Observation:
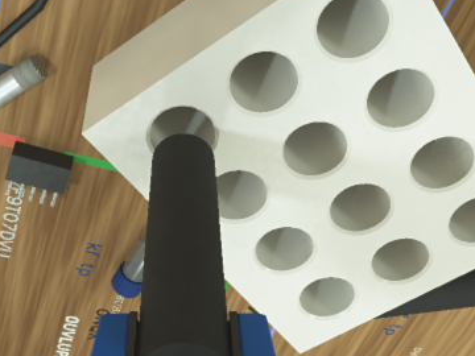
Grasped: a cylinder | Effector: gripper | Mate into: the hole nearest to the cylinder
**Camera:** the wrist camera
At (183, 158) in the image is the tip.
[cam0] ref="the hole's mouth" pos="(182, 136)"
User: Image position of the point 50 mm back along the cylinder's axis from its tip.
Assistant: (183, 244)

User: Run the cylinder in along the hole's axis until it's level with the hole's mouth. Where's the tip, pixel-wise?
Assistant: (182, 147)

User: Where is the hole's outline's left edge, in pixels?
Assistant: (149, 138)

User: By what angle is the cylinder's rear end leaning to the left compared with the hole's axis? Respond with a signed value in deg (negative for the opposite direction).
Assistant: 2

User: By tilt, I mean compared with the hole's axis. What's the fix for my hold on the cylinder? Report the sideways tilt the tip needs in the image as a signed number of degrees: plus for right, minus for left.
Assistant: -2°

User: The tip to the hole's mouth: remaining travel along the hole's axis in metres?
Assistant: 0.0069 m

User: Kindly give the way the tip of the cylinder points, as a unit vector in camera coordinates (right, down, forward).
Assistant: [0.00, -0.48, 0.88]

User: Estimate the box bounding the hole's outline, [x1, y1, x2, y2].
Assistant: [149, 108, 215, 163]

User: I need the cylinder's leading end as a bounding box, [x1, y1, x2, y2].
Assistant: [158, 136, 208, 180]

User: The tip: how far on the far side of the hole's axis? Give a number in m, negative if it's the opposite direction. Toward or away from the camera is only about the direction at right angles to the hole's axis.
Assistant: 0.0045

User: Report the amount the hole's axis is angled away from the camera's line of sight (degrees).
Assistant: 33 degrees

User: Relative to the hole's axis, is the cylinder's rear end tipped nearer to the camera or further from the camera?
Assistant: Nearer

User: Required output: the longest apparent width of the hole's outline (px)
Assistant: 66 px

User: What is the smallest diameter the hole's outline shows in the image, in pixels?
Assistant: 55 px

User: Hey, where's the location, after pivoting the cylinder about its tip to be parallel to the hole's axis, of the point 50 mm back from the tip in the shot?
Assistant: (188, 256)

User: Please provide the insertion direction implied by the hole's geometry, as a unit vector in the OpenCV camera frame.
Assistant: [-0.03, -0.56, 0.83]
